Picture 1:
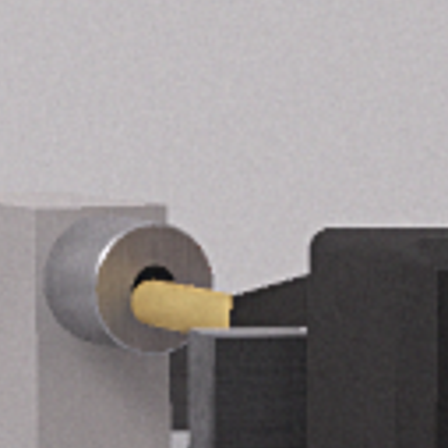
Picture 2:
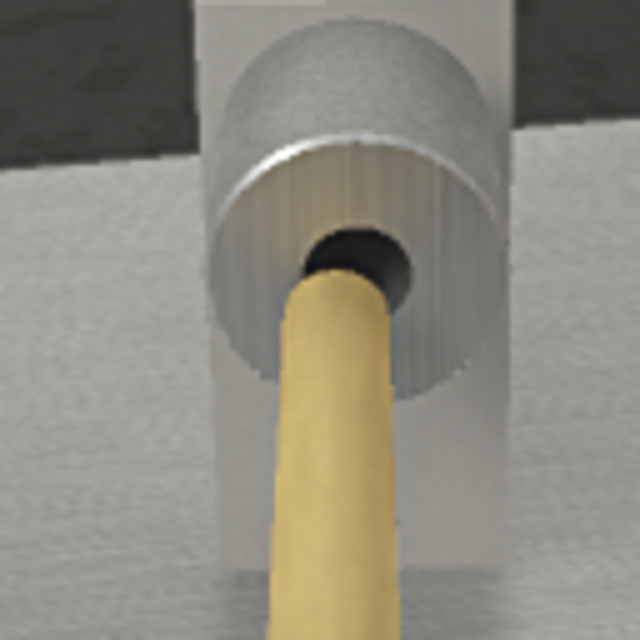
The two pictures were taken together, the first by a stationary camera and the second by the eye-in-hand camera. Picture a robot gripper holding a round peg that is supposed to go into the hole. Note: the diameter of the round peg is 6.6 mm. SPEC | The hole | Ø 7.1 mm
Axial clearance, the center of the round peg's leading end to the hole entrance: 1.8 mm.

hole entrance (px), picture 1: (154, 288)
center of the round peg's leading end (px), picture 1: (151, 302)
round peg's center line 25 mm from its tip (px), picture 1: (222, 316)
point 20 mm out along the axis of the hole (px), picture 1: (210, 299)
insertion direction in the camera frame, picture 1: [-0.29, 0.02, 0.96]
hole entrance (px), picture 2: (357, 276)
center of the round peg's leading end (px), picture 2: (336, 314)
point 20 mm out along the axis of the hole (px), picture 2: (359, 442)
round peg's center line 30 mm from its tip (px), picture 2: (334, 593)
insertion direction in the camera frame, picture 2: [0.00, -0.40, 0.92]
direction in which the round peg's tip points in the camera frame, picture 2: [0.00, -0.40, 0.92]
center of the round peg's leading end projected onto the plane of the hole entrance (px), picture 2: (336, 301)
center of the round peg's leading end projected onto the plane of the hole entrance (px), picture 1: (146, 301)
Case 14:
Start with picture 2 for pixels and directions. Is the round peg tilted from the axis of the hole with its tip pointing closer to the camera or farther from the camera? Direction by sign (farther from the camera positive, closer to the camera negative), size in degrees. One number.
0
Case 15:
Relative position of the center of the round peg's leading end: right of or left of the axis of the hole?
left
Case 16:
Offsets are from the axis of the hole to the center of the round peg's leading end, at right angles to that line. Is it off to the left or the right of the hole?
left
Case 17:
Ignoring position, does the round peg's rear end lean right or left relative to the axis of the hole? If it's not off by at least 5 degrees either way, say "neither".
neither
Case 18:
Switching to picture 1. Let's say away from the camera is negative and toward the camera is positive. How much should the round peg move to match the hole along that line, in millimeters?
-1 mm
